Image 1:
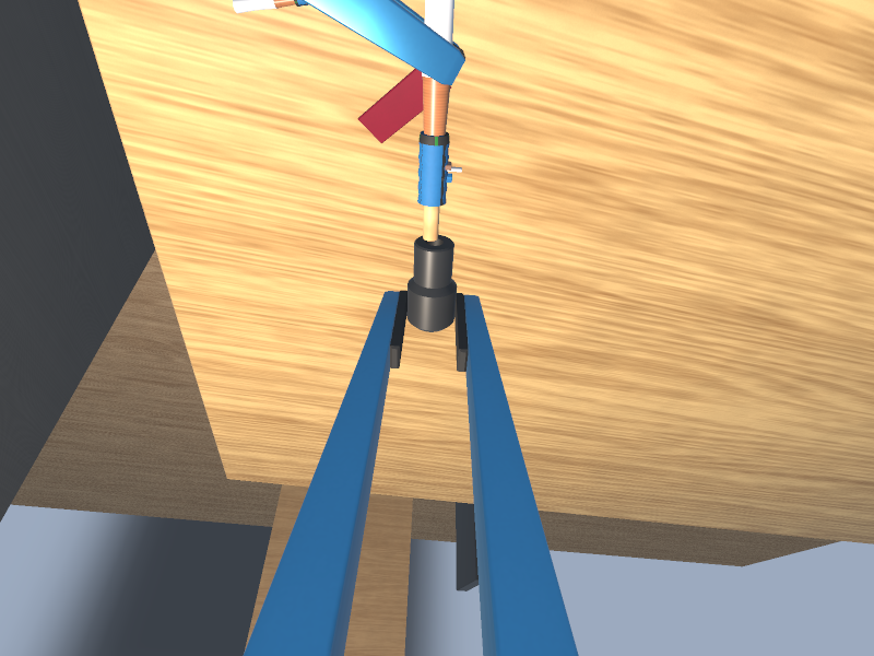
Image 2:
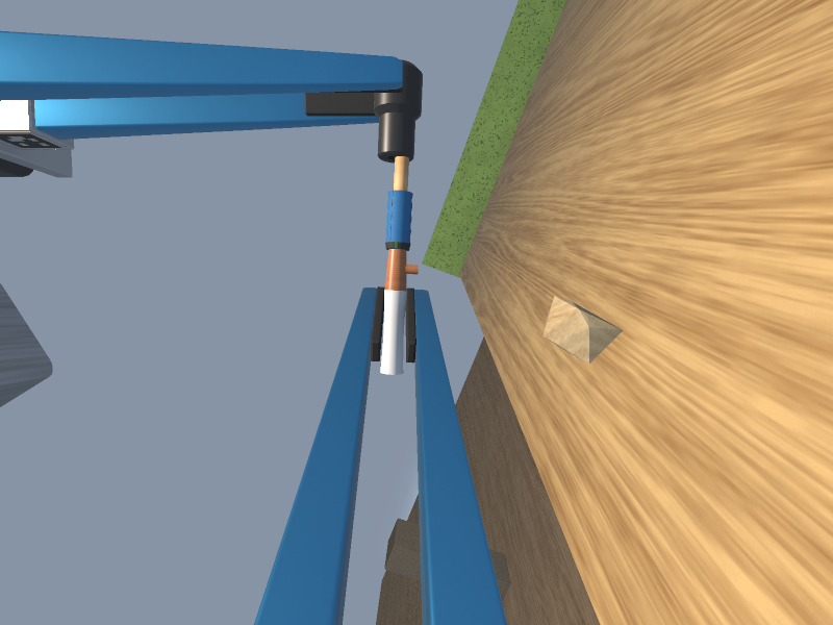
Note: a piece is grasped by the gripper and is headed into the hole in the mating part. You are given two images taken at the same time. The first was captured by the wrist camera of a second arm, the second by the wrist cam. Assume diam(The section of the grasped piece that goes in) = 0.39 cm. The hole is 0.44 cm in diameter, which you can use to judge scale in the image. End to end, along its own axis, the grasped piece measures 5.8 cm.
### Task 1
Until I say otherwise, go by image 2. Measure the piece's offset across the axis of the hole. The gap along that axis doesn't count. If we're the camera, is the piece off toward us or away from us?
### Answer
toward us
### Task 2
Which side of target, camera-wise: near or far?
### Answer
Near.
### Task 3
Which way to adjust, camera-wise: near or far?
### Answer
Far.
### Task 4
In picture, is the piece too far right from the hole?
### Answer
Yes
